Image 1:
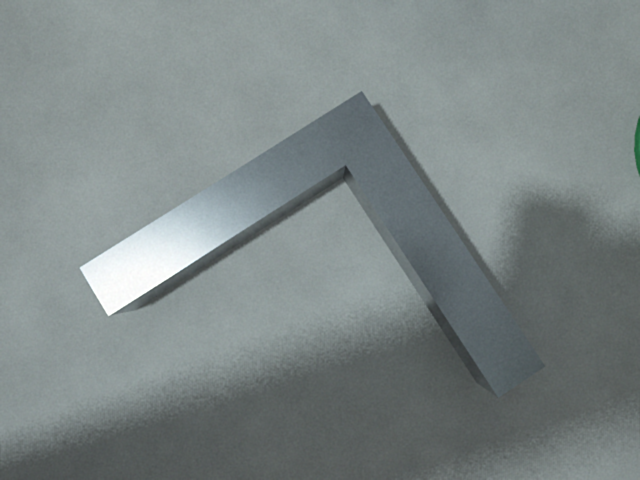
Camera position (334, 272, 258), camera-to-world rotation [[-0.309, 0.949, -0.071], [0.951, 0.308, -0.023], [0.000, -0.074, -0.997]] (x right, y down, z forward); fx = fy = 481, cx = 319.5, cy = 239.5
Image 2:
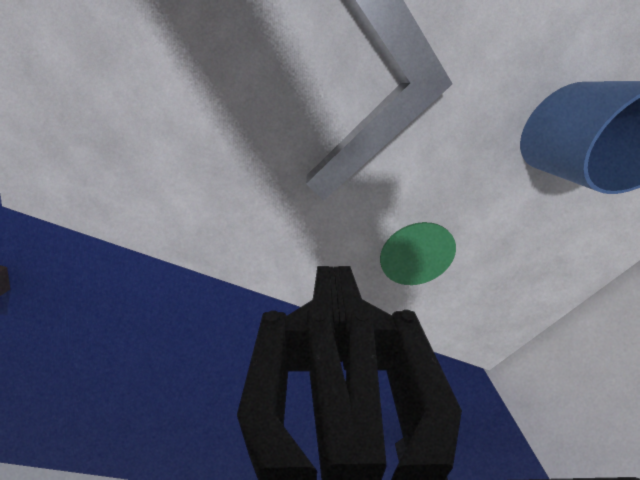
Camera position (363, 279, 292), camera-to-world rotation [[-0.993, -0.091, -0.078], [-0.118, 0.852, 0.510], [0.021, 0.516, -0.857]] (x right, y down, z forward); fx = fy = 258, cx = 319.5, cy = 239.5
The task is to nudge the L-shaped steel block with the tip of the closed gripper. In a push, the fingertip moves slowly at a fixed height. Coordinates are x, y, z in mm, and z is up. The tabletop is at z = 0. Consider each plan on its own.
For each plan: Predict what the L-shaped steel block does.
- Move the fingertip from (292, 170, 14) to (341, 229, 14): It slides, and turns counterclockwise by about 25° (seen from above).
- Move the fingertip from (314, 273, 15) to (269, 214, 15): It slides along with almost no turn.
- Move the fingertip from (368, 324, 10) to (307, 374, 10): It slides, and turns counterclockwise by about 30° (seen from above).
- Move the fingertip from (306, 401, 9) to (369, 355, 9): It slides, and turns clockwise by about 25° (seen from above).
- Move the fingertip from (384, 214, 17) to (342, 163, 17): It slides, and turns clockwise by about 25° (seen from above).
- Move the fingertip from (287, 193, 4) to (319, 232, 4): It slides, and turns counterclockwise by about 20° (seen from above).
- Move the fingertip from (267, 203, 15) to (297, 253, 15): It slides along with almost no turn.
